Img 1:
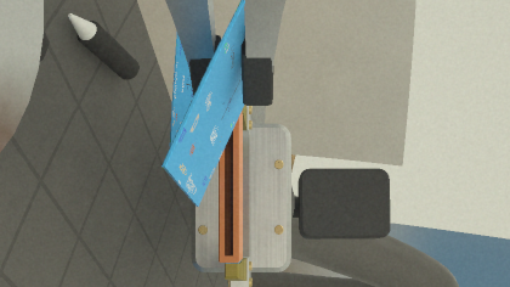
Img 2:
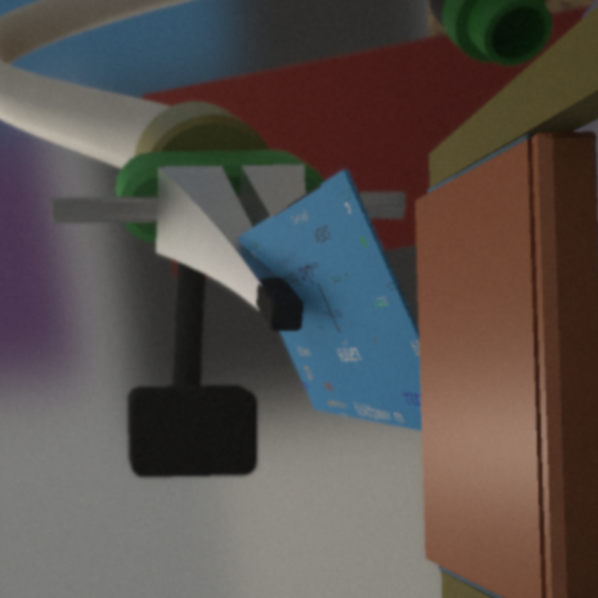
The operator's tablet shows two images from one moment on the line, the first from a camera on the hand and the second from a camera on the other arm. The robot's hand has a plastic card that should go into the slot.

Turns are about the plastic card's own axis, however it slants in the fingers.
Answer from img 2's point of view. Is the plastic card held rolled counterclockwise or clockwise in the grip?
counterclockwise
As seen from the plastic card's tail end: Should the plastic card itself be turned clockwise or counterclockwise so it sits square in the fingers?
counterclockwise
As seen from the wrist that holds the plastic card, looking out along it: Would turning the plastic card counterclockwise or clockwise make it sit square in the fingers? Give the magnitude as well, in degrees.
24° counterclockwise
